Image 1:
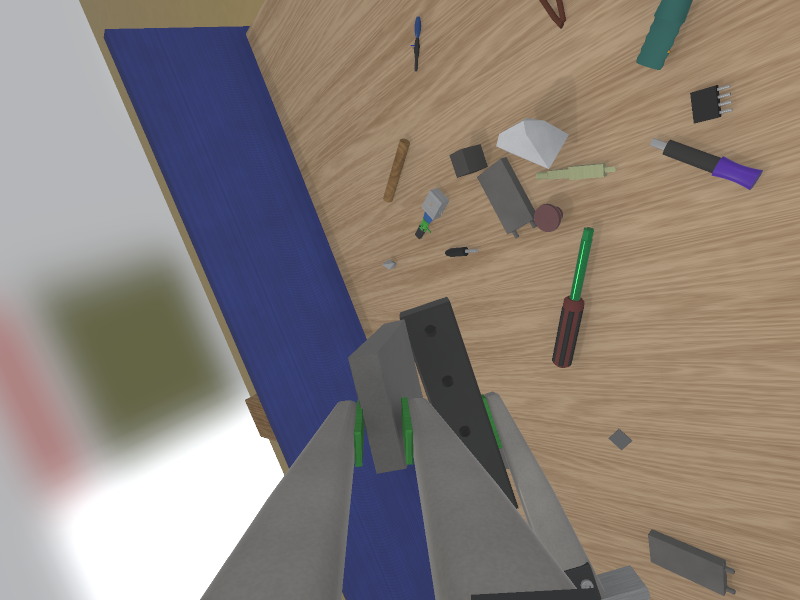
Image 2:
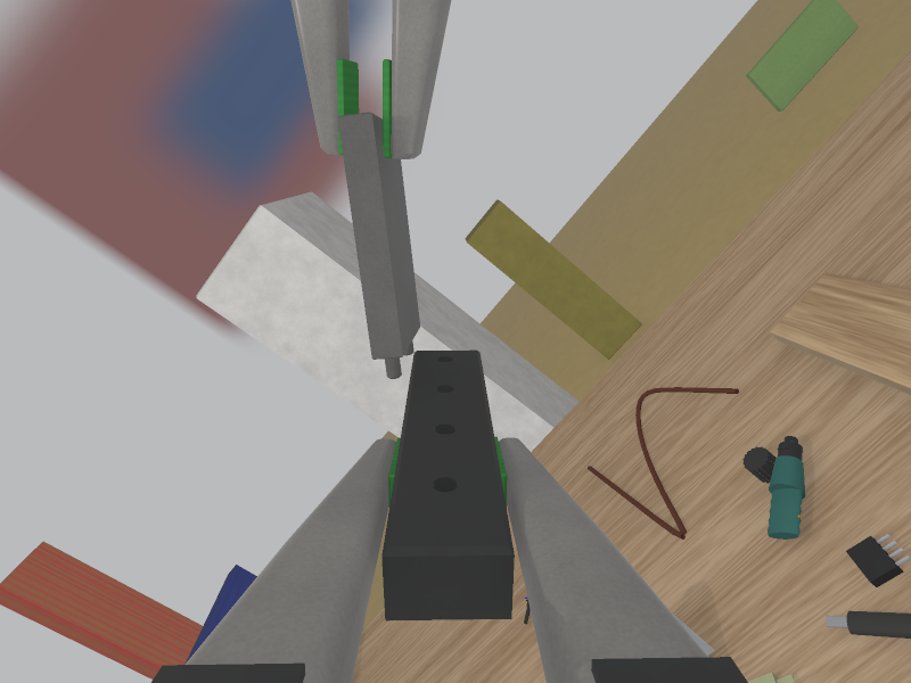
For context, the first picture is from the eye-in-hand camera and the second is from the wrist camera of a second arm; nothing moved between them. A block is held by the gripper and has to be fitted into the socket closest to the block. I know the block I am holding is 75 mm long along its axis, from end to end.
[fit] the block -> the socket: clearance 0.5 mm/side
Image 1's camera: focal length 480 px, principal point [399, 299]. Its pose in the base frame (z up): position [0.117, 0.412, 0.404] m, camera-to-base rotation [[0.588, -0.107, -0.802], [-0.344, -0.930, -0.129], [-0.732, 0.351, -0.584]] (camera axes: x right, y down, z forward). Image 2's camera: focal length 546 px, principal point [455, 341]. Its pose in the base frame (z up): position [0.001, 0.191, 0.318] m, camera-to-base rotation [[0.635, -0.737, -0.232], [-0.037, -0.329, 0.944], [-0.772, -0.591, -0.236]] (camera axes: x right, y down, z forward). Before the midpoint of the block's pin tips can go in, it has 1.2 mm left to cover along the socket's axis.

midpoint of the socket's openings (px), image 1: [439, 356]
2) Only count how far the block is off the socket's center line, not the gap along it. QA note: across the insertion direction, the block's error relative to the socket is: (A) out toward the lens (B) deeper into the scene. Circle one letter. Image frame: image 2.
B
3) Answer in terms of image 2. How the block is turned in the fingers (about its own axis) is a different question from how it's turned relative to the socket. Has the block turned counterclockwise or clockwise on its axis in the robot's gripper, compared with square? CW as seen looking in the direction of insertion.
counterclockwise
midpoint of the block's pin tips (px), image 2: [401, 364]
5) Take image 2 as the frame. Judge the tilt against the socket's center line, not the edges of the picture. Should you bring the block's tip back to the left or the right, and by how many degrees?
The left, 5°
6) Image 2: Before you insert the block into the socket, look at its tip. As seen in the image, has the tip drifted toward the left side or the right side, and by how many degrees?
The right side, 5 degrees
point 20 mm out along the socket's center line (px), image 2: [445, 313]
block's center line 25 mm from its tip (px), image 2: [392, 290]
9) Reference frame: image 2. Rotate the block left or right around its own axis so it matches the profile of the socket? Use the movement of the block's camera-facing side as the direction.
right
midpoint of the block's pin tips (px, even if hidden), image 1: [405, 357]
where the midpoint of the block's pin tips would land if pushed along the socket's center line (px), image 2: [401, 368]
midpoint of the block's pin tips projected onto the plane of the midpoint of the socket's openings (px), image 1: [405, 357]
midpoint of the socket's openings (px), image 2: [445, 373]
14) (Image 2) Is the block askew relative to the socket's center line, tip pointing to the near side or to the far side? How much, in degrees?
near side, 5°
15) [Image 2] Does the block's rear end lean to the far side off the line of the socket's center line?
yes
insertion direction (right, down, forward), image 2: [0.00, 0.94, 0.33]
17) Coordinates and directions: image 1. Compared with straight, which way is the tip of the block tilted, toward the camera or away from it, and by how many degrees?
Away from the camera, 3°
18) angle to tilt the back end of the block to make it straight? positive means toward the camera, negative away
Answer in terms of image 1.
-3°
